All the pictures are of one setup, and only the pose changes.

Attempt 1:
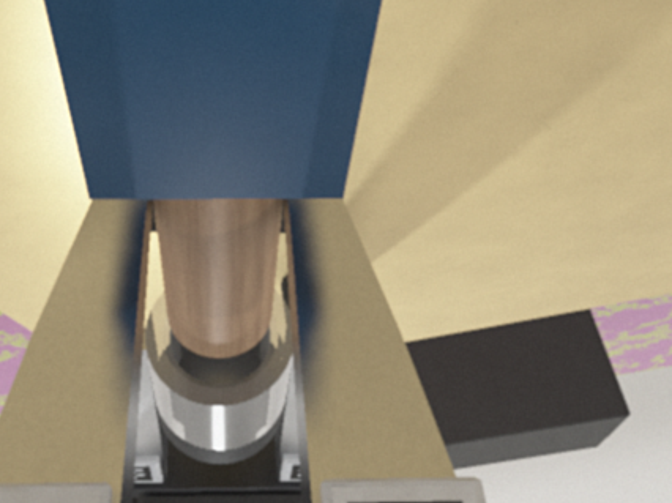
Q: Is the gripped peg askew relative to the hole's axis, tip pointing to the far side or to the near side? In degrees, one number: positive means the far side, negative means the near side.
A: 0
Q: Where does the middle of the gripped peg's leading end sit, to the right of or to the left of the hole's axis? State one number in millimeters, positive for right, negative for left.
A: 0
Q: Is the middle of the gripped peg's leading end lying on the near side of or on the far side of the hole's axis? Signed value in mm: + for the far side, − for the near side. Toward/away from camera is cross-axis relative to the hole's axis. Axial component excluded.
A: 0
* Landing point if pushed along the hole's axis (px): [220, 331]
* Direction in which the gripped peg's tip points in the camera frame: [-0.02, 0.67, 0.75]

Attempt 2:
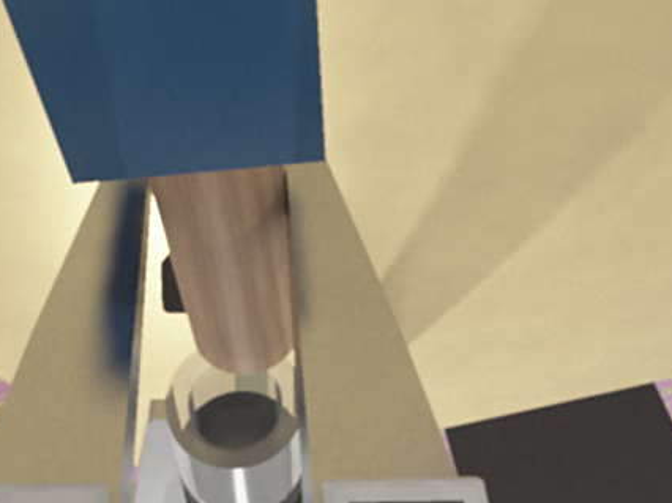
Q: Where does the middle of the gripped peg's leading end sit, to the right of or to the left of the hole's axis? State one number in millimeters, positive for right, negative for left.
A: 4
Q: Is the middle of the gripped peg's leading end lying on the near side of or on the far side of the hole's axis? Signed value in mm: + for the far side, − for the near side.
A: -2
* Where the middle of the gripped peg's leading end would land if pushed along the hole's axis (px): [254, 407]
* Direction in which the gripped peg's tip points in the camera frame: [0.11, 0.74, 0.66]

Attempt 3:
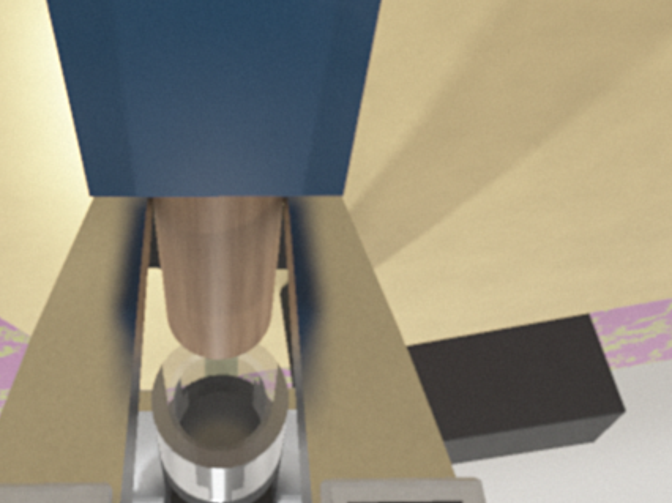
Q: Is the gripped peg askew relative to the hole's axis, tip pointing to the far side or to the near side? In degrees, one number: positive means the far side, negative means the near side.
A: -1
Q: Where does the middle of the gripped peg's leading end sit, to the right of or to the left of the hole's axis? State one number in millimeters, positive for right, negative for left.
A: 0
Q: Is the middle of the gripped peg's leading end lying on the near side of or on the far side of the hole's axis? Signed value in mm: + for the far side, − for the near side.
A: 5
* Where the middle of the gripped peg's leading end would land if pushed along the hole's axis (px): [220, 376]
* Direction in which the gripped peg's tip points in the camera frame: [-0.02, 0.67, 0.74]

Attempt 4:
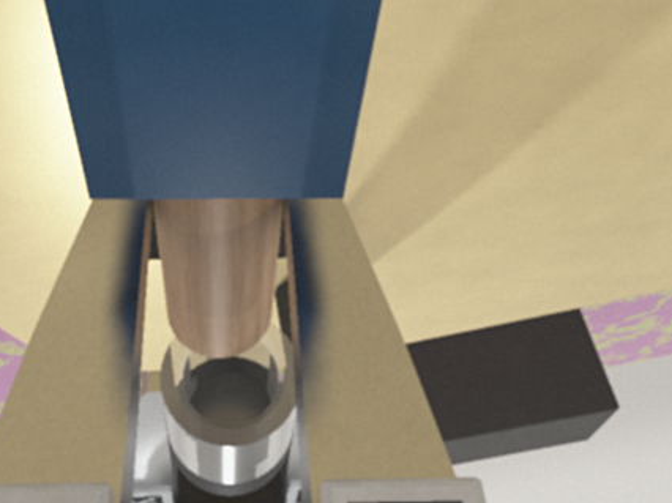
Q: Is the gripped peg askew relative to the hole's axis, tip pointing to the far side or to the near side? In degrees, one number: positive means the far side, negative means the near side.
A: 0
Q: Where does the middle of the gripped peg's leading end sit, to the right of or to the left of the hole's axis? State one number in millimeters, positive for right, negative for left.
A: -2
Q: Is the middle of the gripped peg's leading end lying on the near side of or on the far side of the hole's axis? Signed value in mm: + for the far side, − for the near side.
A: 3
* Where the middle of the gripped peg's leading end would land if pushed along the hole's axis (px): [220, 362]
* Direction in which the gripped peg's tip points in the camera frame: [-0.02, 0.67, 0.75]

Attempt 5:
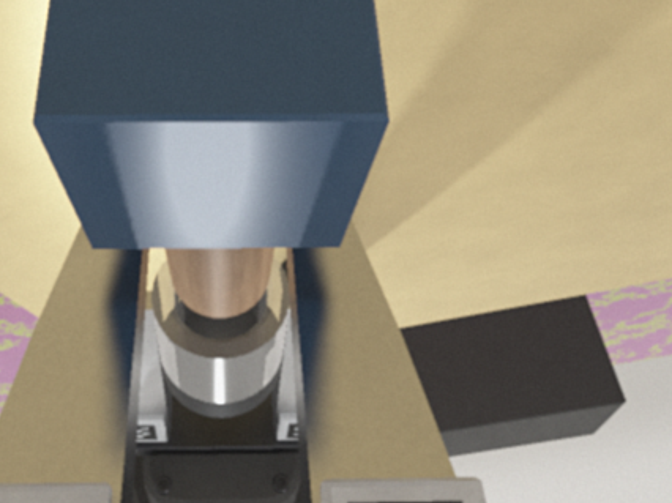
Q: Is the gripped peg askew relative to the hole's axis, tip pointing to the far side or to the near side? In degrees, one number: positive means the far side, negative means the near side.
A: 13
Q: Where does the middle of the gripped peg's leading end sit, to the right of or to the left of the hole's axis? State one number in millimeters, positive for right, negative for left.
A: 0
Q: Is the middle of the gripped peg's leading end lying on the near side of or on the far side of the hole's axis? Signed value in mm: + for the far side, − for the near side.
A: -2
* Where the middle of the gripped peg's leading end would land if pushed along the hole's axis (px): [220, 301]
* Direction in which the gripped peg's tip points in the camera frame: [-0.02, 0.48, 0.88]

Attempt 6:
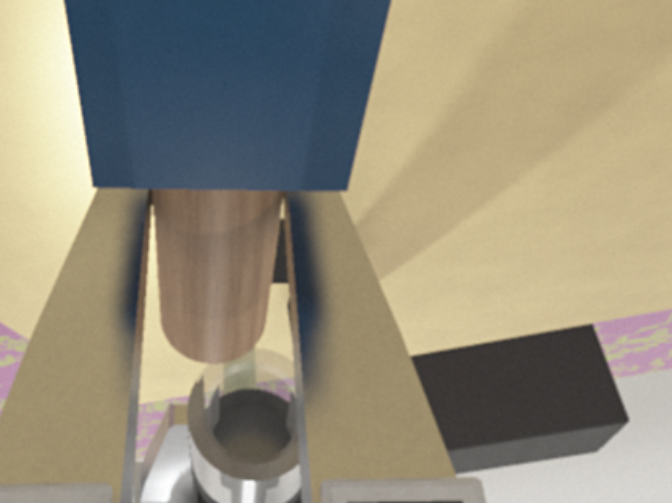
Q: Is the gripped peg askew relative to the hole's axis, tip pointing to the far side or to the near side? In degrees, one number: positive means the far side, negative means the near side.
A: -2
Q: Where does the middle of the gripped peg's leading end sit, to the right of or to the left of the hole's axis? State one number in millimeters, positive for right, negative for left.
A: -9
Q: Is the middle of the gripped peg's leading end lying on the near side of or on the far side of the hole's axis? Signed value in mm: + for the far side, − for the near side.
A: 3
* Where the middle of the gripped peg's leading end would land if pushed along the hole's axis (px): [215, 396]
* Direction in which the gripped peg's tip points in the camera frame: [-0.04, 0.69, 0.72]

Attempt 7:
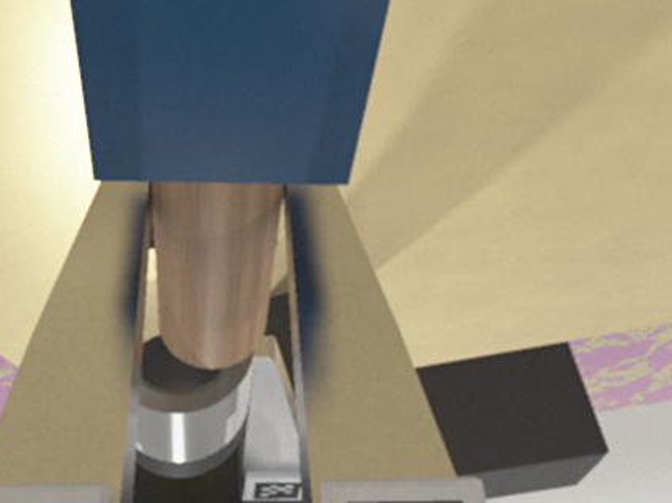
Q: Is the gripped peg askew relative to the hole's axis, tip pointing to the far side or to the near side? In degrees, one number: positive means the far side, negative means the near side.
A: -2
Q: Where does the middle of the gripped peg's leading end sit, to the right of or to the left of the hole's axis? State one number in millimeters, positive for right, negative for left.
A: 6
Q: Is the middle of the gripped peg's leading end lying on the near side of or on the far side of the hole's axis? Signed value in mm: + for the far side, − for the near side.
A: -1
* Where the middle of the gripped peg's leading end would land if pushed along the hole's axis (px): [211, 343]
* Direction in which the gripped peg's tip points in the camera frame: [-0.05, 0.71, 0.70]

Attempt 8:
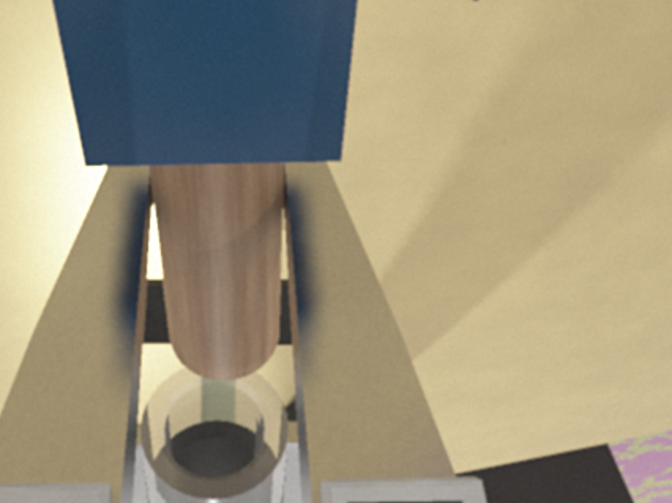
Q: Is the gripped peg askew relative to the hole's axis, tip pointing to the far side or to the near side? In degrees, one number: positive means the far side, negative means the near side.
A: 2
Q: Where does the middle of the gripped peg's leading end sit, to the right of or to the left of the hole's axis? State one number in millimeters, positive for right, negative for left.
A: 2
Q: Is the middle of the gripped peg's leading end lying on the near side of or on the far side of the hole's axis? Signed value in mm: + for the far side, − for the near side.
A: 3
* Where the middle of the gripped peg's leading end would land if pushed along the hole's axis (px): [224, 411]
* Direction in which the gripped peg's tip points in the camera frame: [0.01, 0.77, 0.64]
